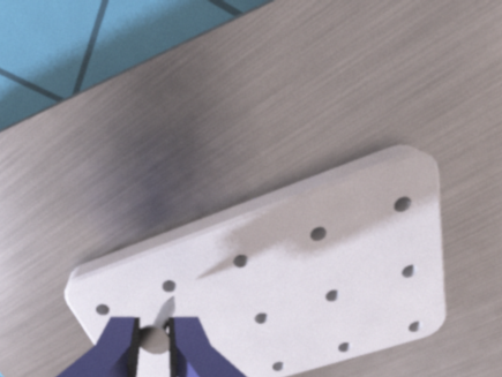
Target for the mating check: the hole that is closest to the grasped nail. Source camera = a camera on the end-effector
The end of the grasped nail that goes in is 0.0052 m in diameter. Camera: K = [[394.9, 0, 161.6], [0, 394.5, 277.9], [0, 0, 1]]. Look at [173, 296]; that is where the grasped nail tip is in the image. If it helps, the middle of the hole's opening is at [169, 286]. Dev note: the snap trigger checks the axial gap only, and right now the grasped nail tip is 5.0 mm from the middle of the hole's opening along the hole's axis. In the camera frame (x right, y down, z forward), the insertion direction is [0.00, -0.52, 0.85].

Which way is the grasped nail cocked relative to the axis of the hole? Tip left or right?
Right
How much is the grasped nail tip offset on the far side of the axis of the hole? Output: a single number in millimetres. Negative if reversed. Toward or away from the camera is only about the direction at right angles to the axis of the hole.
+1.3
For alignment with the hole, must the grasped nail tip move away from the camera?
No
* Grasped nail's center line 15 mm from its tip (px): [162, 320]
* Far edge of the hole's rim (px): [169, 292]
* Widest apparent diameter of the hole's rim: 15 px
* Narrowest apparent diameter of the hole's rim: 12 px
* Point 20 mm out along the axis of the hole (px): [170, 318]
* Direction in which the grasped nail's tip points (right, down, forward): [0.28, -0.50, 0.82]
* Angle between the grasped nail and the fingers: 21°
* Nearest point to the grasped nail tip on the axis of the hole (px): [169, 293]
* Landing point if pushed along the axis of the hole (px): [173, 289]
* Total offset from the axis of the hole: 2.1 mm
